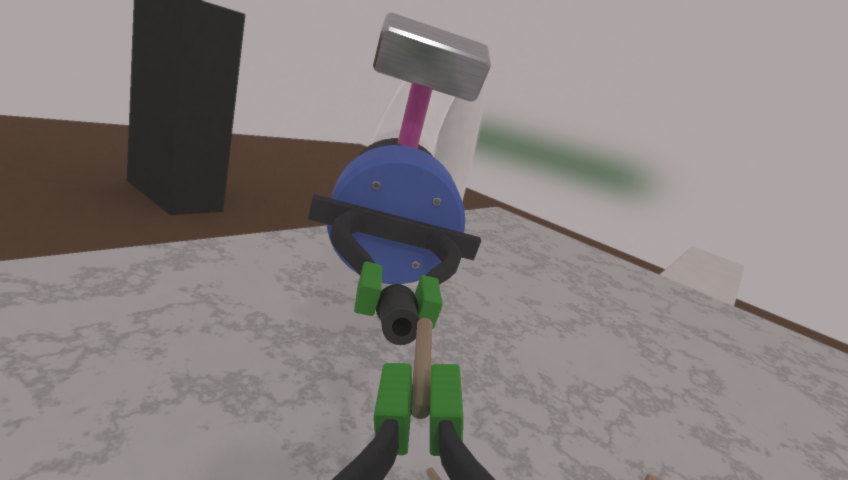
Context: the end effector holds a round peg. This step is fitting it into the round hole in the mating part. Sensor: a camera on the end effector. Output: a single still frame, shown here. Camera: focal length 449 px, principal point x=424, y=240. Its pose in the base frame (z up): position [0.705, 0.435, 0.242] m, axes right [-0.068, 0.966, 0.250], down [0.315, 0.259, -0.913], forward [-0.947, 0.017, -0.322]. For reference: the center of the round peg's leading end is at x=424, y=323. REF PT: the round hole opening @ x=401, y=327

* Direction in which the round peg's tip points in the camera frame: [0.03, -0.36, 0.93]
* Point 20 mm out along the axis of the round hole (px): x=407, y=350
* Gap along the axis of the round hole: 0.7 mm
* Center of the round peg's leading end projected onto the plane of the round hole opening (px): x=424, y=323
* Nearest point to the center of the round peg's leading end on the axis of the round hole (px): x=402, y=327

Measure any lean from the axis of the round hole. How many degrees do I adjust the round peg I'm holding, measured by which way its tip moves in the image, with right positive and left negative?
-12°

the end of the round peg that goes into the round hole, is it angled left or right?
right

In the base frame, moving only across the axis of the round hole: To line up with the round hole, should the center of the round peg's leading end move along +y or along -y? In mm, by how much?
7.5 mm -y

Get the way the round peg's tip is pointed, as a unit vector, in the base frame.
[-1.00, -0.05, 0.03]

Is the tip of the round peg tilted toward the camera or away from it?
toward

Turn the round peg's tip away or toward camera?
away

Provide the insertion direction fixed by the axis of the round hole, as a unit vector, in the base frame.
[-0.97, -0.16, -0.18]

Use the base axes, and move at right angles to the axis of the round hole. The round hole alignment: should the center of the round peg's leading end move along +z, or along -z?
-z

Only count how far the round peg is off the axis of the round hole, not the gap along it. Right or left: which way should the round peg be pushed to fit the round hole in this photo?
It should be pushed to the left.
